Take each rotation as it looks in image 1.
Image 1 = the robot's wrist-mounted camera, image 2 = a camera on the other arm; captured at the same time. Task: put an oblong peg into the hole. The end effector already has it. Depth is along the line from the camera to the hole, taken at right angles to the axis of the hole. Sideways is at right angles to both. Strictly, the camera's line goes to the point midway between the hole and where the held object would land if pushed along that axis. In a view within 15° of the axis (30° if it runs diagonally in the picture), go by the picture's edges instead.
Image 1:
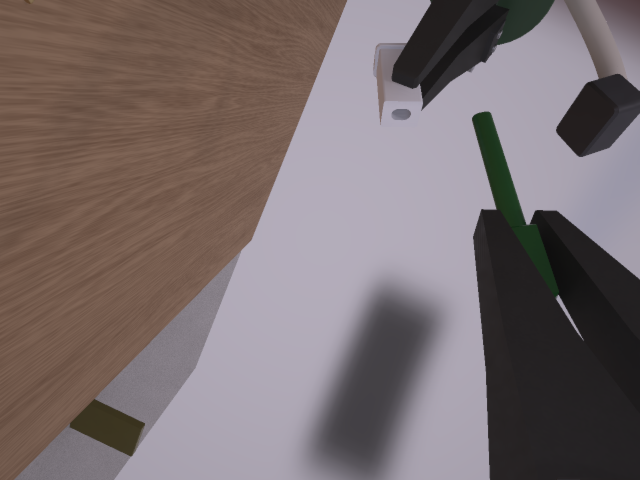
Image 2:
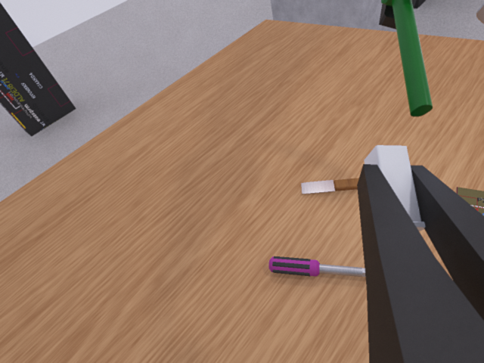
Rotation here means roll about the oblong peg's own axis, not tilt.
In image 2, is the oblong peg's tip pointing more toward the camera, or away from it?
Toward

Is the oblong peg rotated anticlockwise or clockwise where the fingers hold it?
Anticlockwise
